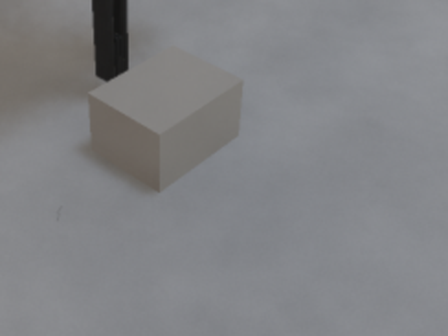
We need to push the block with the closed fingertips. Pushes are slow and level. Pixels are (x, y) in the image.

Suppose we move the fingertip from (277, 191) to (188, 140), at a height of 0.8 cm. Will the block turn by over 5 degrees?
No.
